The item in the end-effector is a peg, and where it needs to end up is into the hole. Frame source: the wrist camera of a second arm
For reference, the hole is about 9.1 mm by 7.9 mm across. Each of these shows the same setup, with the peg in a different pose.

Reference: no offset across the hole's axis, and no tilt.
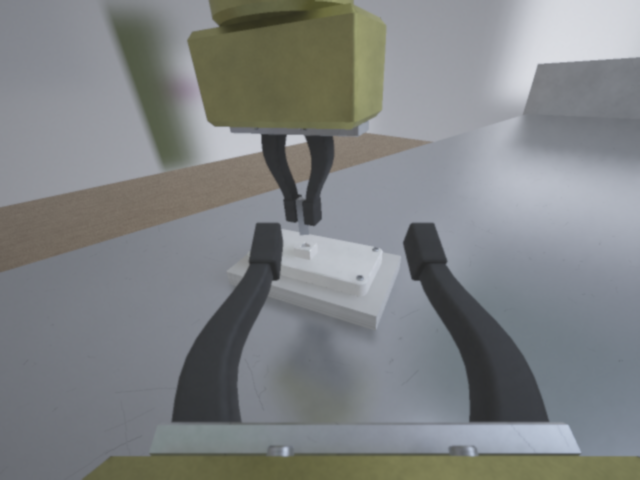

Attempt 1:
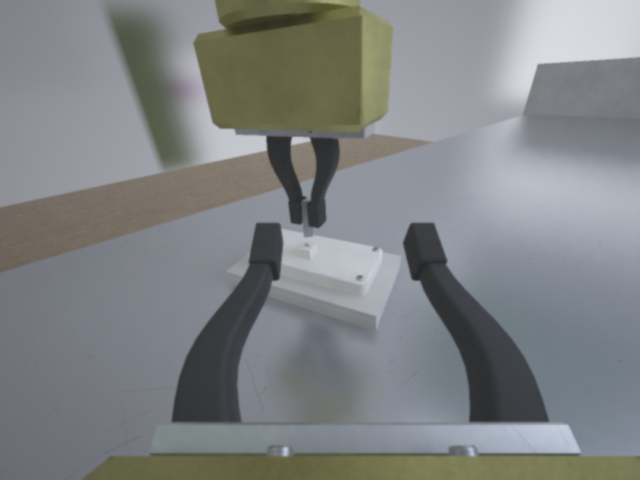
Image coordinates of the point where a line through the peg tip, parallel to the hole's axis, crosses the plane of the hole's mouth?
(309, 246)

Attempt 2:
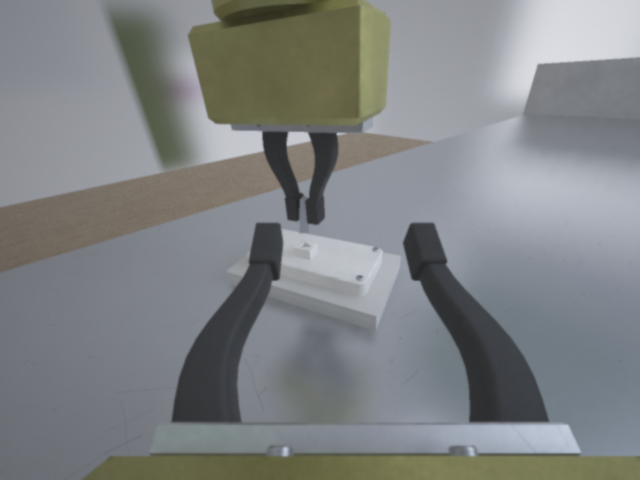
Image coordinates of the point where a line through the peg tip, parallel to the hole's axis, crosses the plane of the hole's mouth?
(305, 245)

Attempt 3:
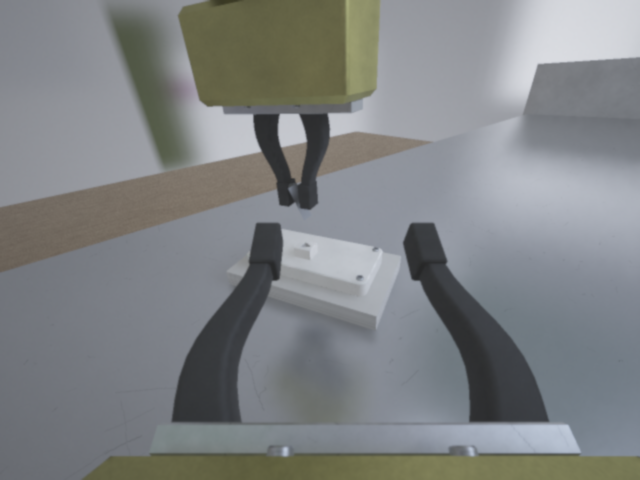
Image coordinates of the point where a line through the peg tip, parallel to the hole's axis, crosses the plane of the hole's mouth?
(308, 241)

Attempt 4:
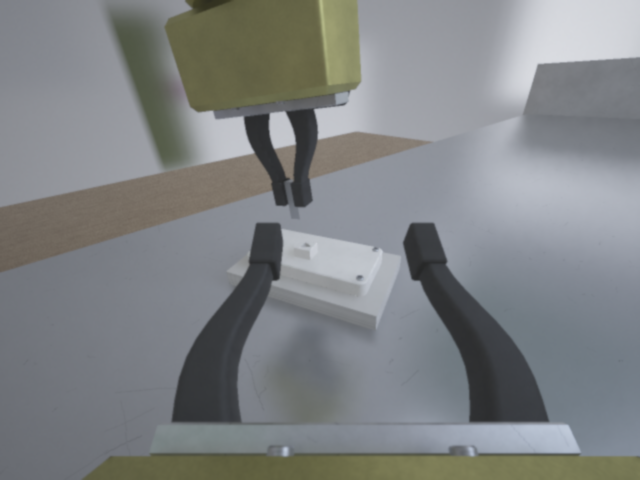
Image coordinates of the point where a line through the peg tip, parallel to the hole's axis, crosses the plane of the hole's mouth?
(299, 242)

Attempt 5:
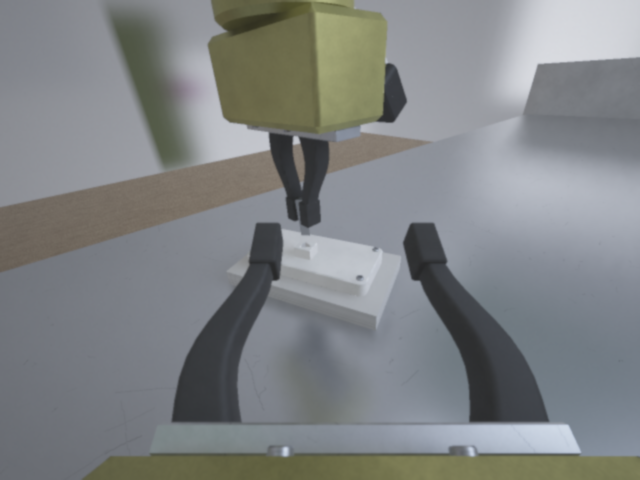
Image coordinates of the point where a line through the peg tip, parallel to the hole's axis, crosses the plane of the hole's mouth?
(307, 245)

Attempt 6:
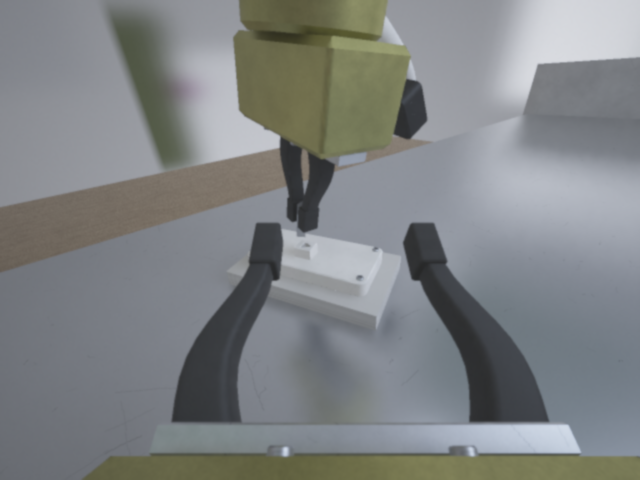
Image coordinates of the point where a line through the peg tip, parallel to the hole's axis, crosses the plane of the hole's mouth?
(301, 241)

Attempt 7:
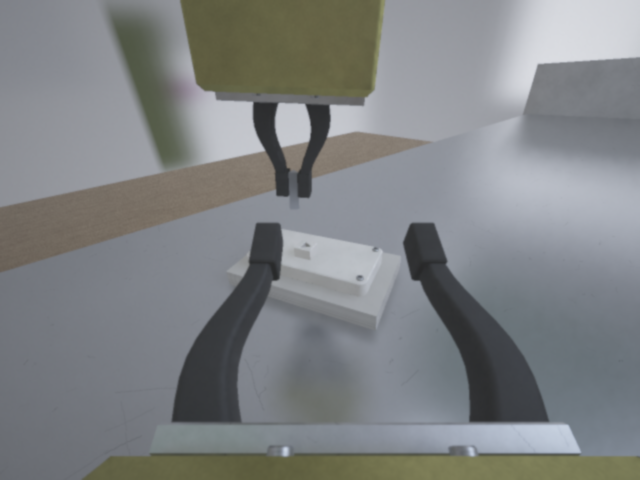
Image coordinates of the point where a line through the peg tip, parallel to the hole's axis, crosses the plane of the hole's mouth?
(297, 238)
